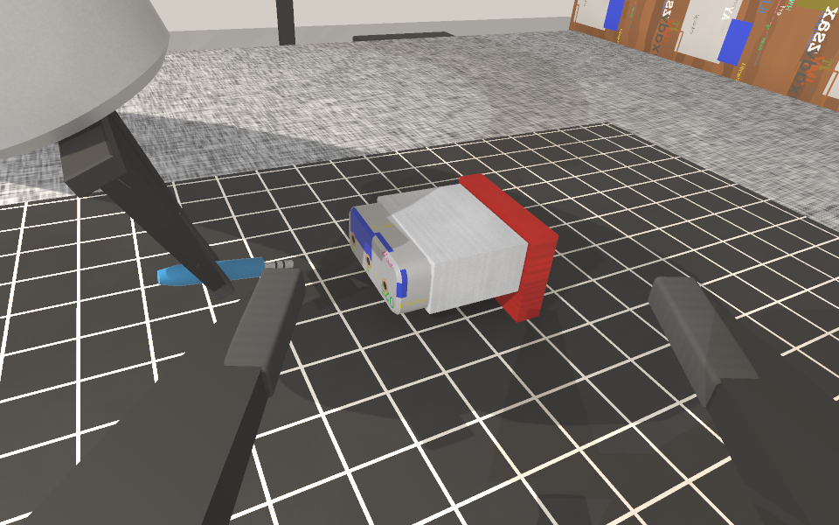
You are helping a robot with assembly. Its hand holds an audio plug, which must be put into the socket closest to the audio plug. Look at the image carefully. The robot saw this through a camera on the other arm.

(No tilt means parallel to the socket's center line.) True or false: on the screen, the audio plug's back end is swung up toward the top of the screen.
True
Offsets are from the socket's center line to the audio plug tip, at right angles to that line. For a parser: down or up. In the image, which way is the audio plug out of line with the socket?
up
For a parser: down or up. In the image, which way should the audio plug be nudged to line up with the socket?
down
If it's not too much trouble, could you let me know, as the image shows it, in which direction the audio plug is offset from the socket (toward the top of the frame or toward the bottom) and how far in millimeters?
Toward the top of the frame, 5.9 mm
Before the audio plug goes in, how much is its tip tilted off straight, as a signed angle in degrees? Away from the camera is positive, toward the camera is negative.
+11°
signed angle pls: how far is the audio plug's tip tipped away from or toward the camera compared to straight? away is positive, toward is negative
+11°
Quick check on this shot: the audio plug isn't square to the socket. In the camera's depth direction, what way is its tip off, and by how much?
Away from the camera, 11°
